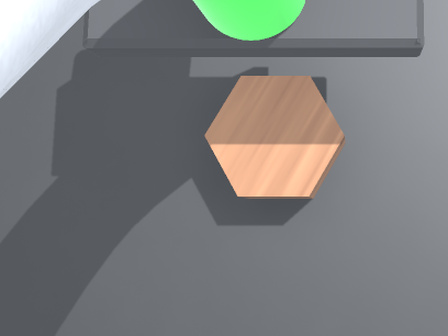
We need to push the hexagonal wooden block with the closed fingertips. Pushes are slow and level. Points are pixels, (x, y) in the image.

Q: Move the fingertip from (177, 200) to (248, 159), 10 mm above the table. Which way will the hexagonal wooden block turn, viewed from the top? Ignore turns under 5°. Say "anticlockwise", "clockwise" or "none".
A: none
